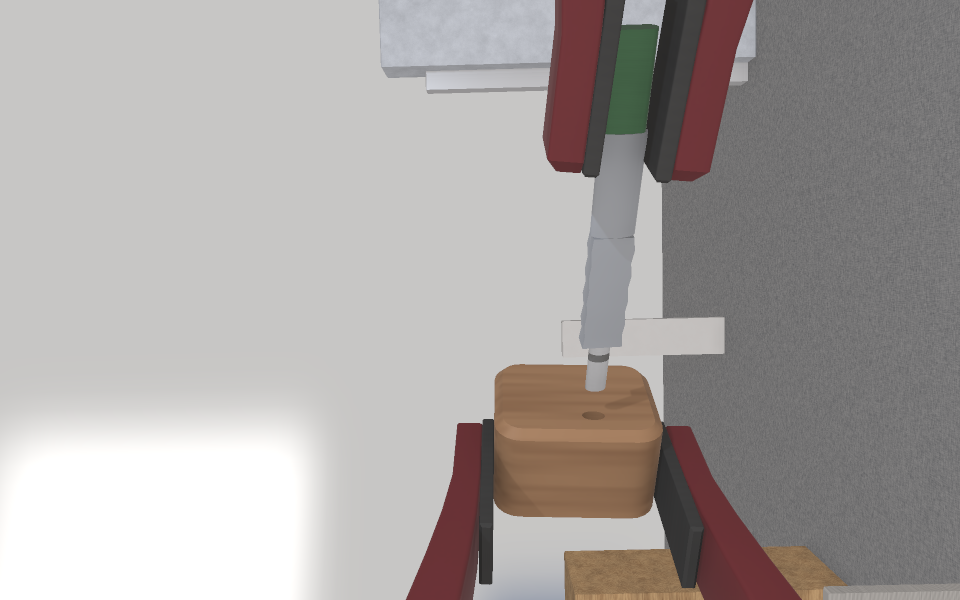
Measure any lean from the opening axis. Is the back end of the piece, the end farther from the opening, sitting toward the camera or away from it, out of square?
Toward the camera
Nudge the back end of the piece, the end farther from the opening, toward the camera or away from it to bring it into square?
Away from it
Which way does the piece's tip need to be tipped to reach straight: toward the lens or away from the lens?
Toward the lens, by 8°.
